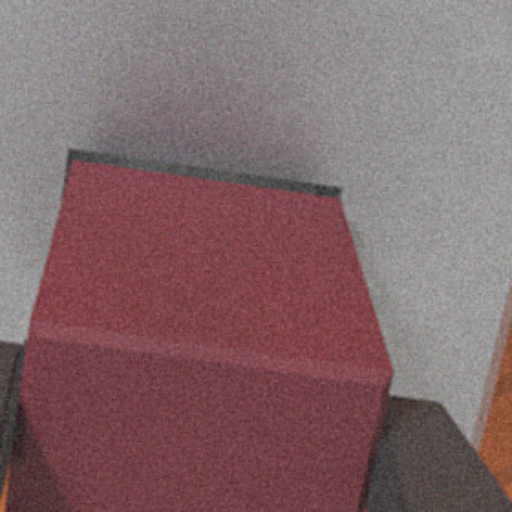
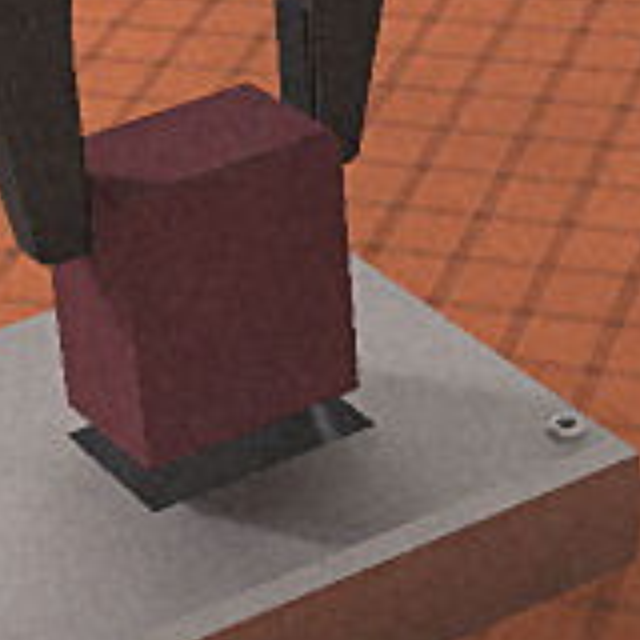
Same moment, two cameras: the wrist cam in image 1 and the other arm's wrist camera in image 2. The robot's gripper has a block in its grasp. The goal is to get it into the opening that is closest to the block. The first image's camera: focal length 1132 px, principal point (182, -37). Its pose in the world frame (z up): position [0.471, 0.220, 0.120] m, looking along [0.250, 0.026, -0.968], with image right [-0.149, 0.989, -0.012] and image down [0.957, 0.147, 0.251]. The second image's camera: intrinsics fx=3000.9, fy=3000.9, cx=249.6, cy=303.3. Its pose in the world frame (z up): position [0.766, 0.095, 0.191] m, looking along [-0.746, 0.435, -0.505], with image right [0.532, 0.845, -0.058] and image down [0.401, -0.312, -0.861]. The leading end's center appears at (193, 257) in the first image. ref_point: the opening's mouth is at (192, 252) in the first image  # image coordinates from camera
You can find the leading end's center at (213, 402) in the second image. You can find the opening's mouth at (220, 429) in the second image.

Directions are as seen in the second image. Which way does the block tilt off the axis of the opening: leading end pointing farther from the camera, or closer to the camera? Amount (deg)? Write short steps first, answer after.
If it were straight, the block would be seen about 58° from end-on
It's seen about 60° from end-on
Its rear end leans 60 - 58 = 2° farther from the camera, so its leading end points closer to the camera
Answer: 2 degrees closer

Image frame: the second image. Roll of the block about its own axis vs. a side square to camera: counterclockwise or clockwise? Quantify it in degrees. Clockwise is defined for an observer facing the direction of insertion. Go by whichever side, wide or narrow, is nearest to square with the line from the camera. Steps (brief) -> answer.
Across its leading end, its midline runs from (114, 440) to (309, 365)
Square to the camera, that would run from (99, 413) to (328, 390)
So it's rolled about 28° counterclockwise
Answer: 28 degrees counterclockwise

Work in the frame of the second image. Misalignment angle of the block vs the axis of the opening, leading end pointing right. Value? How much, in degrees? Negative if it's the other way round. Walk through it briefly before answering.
Leading end at (213, 402)
30 mm back along its center line: (188, 151)
If it were straight, that would be at (194, 155)
The difference has a component of 6.5 px left
At about 9.73 px/mm, that's 6.5 / 9.73 = 0.7 mm
Its rear end leans asin(0.7 / 30) = 1° that way, so its leading end points right
Answer: 1

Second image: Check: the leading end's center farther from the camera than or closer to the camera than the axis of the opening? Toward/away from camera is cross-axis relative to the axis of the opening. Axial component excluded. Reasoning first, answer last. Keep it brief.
The second image: leading end at (213, 402), opening at (220, 429)
The first image: leading end at (193, 257), opening at (192, 252)
Let g be the gap along the axis, d the offset away from the second image's camera, and s the offset to the right in the second image
s ≈ -0.5 mm
In the second image it looks 3.0 mm out along the axis: 0.84 g + 0.54 d = 3.0
In the first image it looks 0.5 mm out along the axis: 0.48 g - 0.69 d + 0.53 s = 0.5
Solving: g = 3.0 mm, d = 1.0 mm
Answer: Farther

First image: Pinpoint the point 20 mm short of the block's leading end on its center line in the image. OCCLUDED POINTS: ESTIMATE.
(193, 370)

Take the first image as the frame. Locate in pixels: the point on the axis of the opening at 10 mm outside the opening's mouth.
(191, 305)

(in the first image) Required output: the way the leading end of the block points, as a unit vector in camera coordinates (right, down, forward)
[0.01, -0.21, 0.98]

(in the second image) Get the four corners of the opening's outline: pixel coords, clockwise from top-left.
(65, 434), (282, 352), (376, 424), (154, 513)

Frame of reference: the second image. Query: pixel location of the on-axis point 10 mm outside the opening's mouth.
(214, 350)

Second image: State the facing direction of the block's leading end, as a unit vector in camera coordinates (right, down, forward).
[0.08, 0.88, 0.47]

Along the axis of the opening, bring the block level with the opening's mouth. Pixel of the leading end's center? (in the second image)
(215, 425)

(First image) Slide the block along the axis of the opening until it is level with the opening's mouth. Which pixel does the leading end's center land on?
(193, 242)

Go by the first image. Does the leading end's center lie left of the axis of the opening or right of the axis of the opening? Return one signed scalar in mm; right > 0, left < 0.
0.2

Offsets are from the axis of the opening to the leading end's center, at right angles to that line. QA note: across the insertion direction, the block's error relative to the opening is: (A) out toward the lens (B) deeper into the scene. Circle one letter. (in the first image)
A

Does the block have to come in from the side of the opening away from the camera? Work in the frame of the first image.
No

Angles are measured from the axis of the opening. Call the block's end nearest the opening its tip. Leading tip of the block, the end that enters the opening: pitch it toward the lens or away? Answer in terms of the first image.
Toward the lens

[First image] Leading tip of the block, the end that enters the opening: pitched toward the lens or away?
Away
